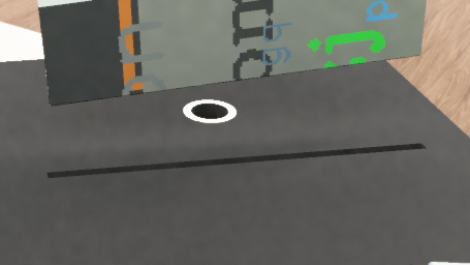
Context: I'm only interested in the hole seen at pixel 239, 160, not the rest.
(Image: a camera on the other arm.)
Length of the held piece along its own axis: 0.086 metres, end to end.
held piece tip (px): x=235, y=80
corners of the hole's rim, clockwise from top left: x=51, y=172, x=416, y=143, x=421, y=148, x=53, y=177
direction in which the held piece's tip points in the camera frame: [0.11, 0.85, 0.51]
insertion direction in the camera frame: [0.02, 0.81, 0.58]
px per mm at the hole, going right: 7.2
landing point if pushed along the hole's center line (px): x=230, y=133
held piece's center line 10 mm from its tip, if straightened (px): x=242, y=11
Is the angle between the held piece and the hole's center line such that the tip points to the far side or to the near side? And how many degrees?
3° to the near side
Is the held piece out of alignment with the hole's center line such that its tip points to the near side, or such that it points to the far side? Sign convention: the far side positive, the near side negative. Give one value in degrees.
-3
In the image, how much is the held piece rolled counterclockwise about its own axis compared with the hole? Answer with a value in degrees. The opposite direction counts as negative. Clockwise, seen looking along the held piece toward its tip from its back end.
-1
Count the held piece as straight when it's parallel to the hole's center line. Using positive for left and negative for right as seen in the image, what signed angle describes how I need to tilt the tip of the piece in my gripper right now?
6°
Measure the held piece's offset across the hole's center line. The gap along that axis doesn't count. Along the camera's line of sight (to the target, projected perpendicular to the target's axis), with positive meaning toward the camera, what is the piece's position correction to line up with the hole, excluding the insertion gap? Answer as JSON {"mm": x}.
{"mm": 8}
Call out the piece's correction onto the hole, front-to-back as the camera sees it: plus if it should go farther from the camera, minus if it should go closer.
-8 mm
